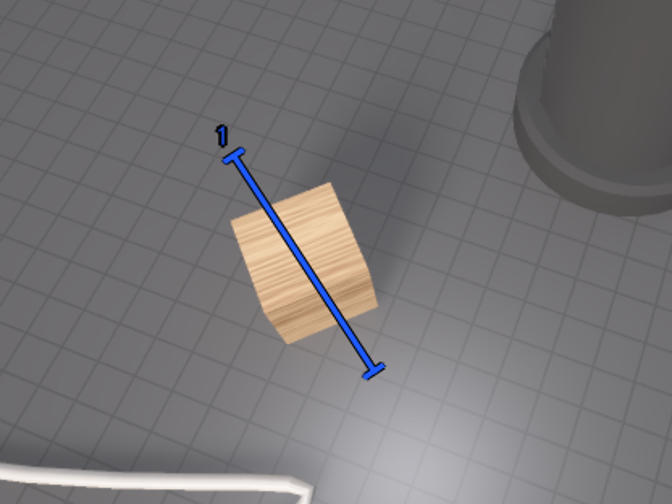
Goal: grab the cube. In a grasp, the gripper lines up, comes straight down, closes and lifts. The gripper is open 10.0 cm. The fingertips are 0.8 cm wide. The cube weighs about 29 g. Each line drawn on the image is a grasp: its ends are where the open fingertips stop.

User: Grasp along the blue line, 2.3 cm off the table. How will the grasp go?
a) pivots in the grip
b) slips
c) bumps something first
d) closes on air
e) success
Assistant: e
